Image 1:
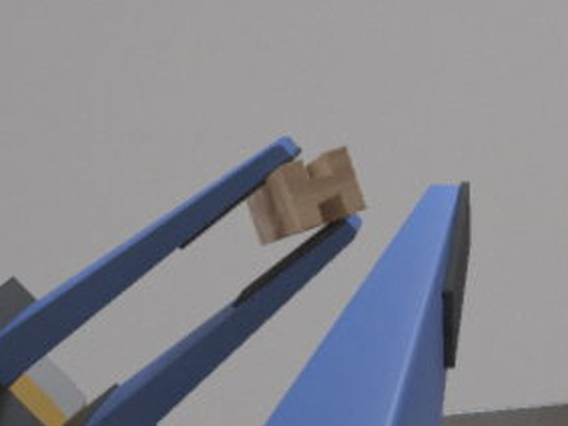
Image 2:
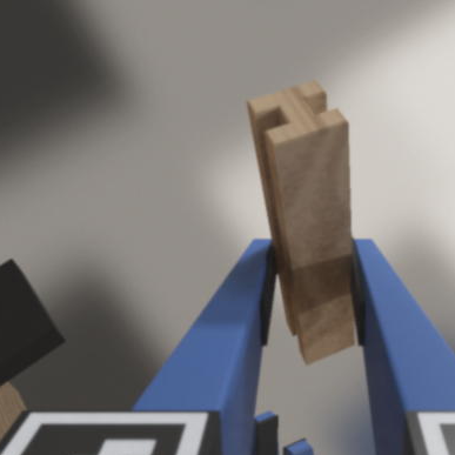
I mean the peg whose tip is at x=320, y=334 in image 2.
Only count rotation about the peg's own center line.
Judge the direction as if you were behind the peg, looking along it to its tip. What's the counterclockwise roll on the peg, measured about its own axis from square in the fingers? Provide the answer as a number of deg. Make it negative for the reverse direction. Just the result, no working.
+23
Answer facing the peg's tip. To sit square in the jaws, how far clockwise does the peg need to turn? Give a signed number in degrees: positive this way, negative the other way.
-23
